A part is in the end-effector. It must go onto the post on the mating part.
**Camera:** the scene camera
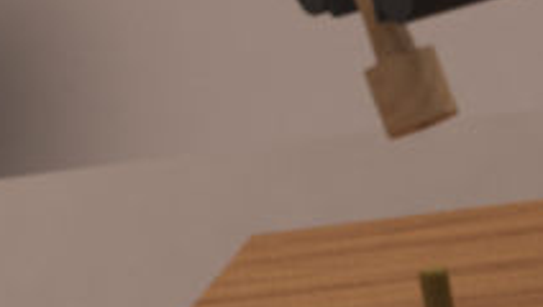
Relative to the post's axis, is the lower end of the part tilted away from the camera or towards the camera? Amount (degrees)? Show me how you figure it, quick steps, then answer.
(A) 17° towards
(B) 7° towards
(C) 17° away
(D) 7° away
If it were straight, the part would be seen about 78° from end-on
It's seen about 95° from end-on
Its top leans 95 - 78 = 17° away from the camera, so its lower end points towards the camera
=> A
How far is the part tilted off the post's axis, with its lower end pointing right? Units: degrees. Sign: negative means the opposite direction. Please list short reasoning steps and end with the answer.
Lower end at (423, 126)
10 mm back along its center line: (404, 76)
If it were straight, that would be at (414, 73)
The difference has a component of 10.2 px left
At about 5.38 px/mm, that's 10.2 / 5.38 = 1.9 mm
Its top leans asin(1.9 / 10) = 11° that way, so its lower end points right
=> 11
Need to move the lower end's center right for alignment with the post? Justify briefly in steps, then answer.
Lower end at (423, 126), post at (432, 268)
Gap along the axis ≈ 28.0 mm
Pushed straight on, it lands at (449, 269)
Its miss has a component of 16.3 px right
Scale that way ≈ 5.32 px/mm
Offset = 16.3 / 5.32 = 3.1 mm
=> No
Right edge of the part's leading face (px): (459, 112)
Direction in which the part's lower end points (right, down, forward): [0.36, 0.92, -0.16]
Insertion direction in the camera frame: [0.17, 0.98, 0.14]
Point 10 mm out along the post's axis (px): (423, 217)
